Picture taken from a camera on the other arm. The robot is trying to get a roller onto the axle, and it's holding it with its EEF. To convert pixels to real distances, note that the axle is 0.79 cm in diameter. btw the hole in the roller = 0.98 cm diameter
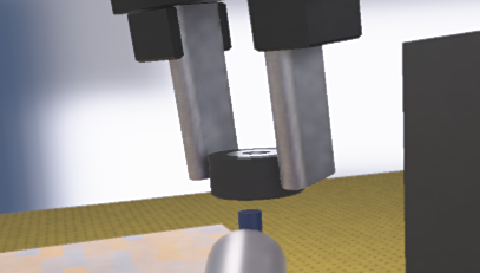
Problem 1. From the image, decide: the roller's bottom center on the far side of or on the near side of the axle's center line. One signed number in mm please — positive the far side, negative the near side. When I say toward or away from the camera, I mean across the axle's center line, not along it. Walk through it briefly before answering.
Bottom at [258, 191], axle at [249, 211]
Gap along the axis ≈ 5.8 mm
Pushed straight on, it lands at [259, 208]
Its miss has a component of 2.4 px to the far side
Scale that way ≈ 0.61 px/mm
Offset = 2.4 / 0.61 = 3.9 mm
=> 3.9
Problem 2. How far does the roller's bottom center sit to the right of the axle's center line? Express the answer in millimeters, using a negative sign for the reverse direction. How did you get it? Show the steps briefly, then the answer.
Bottom at [258, 191], axle at [249, 211]
Gap along the axis ≈ 5.8 mm
Pushed straight on, it lands at [259, 208]
Its miss has a component of 9.7 px right
Scale that way ≈ 2.98 px/mm
Offset = 9.7 / 2.98 = 3.3 mm
=> 3.3
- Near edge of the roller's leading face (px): [259, 200]
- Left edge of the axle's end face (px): [237, 212]
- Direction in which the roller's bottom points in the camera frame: [0.04, 0.99, 0.15]
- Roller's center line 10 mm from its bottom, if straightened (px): [256, 162]
